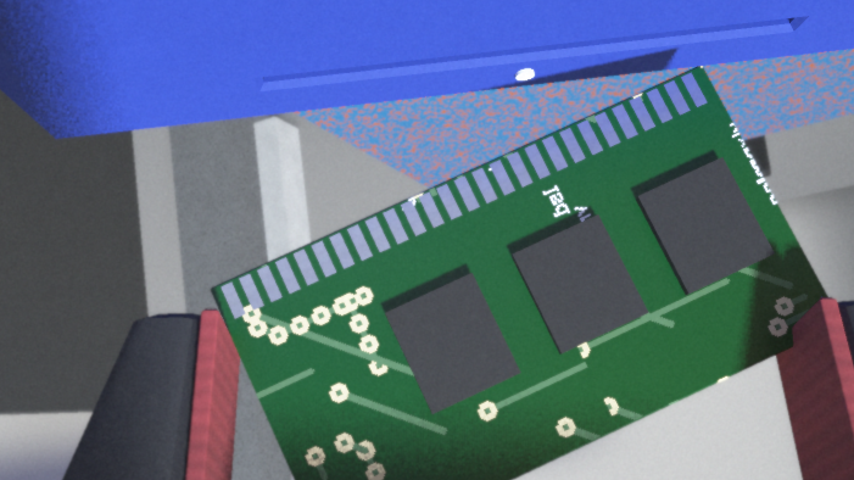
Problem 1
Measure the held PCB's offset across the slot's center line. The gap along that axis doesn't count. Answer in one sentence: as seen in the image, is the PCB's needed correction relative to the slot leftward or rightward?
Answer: Its needed correction is rightward.

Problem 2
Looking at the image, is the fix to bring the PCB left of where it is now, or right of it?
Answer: The fix is to bring it right.

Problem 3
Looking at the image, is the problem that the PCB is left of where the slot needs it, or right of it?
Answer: It's left of it.

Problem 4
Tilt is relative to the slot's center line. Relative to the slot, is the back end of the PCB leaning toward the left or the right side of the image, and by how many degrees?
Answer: Toward the right side, 18 degrees

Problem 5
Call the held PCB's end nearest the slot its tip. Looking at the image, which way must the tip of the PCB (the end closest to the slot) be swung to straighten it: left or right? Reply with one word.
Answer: right
